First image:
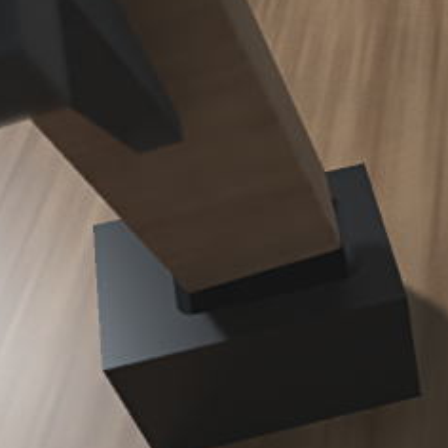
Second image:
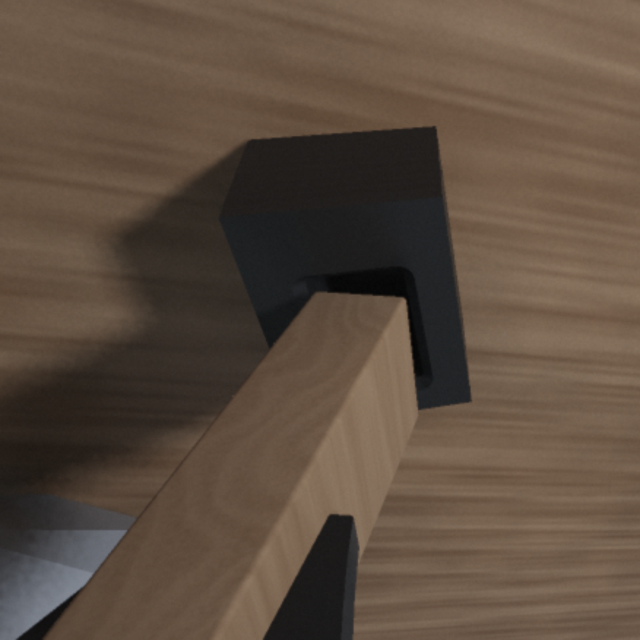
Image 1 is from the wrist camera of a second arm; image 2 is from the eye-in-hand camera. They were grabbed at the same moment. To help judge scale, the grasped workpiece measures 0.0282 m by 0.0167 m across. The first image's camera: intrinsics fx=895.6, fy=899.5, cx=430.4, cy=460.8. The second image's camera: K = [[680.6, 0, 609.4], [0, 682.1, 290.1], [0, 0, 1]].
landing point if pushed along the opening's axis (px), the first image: (263, 253)
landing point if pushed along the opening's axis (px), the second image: (369, 338)
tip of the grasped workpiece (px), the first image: (255, 229)
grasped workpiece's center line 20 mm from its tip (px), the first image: (212, 162)
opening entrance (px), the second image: (368, 338)
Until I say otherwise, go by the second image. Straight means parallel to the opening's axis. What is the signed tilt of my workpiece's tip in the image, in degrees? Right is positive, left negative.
16°
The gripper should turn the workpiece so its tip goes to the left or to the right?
So the tip goes to the left.
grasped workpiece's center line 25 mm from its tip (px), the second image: (316, 451)
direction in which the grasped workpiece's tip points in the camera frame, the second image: [0.03, -0.51, 0.86]
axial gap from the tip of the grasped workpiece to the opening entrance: 5.6 mm
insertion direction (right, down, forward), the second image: [-0.23, -0.61, 0.75]
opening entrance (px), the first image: (262, 254)
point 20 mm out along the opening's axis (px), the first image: (233, 163)
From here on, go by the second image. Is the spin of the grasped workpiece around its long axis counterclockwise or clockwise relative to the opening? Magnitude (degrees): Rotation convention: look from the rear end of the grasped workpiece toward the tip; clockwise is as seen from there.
3° clockwise
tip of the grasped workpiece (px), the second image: (368, 358)
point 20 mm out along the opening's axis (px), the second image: (364, 414)
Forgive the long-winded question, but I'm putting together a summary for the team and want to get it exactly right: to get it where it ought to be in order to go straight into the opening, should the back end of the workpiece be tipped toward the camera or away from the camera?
Away
